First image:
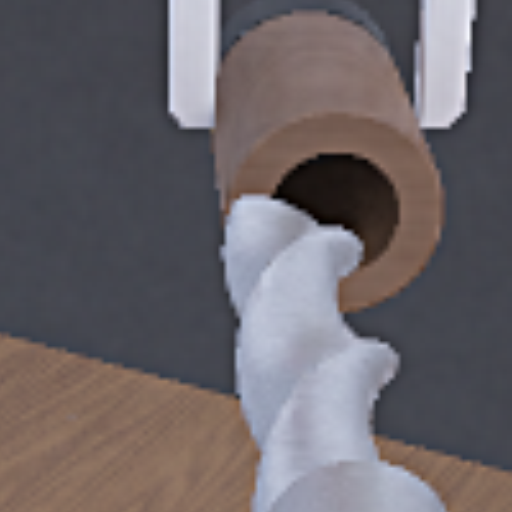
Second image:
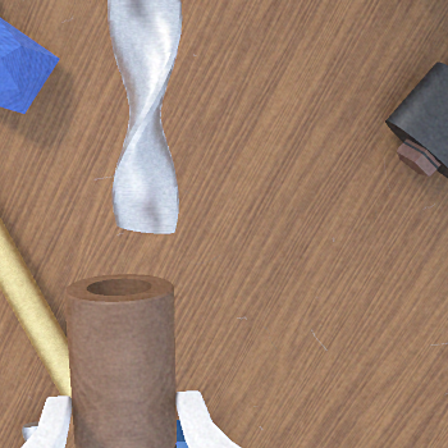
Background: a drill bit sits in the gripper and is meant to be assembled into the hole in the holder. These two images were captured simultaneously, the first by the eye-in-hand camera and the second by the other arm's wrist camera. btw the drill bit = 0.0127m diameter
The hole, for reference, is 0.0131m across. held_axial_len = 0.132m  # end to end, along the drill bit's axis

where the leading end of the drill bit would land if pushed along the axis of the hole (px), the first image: (279, 194)
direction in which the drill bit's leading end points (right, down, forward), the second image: [0.02, 0.92, 0.38]
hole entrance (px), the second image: (119, 286)
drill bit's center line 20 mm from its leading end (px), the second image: (145, 119)
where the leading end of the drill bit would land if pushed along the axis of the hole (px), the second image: (147, 288)
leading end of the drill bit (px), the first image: (288, 239)
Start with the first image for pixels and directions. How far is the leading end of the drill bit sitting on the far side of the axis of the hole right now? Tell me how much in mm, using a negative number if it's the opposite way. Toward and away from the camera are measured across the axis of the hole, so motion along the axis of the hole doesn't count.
-3
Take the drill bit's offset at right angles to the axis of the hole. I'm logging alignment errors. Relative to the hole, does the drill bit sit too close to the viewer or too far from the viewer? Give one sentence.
It sits too close to the viewer.
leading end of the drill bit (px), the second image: (145, 228)
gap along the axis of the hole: 12 mm
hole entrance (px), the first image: (333, 214)
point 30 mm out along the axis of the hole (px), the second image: (112, 131)
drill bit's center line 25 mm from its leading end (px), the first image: (305, 319)
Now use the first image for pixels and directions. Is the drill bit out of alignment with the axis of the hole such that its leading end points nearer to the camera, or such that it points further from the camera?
further
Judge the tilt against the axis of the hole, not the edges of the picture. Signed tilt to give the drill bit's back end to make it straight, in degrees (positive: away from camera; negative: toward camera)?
+6°
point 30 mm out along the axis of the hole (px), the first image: (365, 336)
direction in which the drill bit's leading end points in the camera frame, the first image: [0.02, -0.34, 0.94]
